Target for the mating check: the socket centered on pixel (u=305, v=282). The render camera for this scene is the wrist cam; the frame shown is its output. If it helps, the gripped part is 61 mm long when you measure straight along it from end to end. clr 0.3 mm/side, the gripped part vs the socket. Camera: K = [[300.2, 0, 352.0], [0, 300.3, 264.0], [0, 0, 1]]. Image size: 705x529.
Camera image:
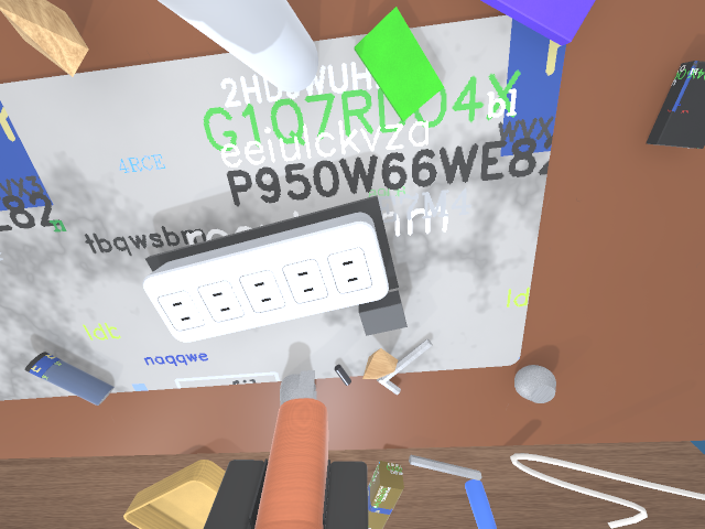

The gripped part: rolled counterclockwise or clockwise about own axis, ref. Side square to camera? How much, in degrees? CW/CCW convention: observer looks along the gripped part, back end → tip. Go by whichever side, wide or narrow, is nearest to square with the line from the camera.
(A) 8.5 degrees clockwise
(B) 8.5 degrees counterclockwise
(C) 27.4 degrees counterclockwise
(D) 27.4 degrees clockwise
B
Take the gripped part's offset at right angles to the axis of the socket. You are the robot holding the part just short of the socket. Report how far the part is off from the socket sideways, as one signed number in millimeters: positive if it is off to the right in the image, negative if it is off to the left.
+15.9 mm
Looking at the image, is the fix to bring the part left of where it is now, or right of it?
The fix is to bring it left.
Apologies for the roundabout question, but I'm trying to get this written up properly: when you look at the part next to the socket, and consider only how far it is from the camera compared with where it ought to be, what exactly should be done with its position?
Move it closer to the camera
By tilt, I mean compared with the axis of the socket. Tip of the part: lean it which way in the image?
Right
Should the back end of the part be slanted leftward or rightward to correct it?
It should be slanted leftward.
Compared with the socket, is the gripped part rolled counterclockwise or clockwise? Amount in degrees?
Clockwise, 14.8 degrees
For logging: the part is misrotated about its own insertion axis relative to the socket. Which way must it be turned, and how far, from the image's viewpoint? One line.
counterclockwise 14.8 degrees
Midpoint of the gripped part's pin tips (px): [309, 381]
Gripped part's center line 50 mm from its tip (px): [294, 511]
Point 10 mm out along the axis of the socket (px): [303, 289]
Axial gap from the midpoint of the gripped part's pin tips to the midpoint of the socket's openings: 80.4 mm
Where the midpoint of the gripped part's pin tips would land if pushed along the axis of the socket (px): [326, 293]
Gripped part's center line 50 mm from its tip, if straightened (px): [283, 508]
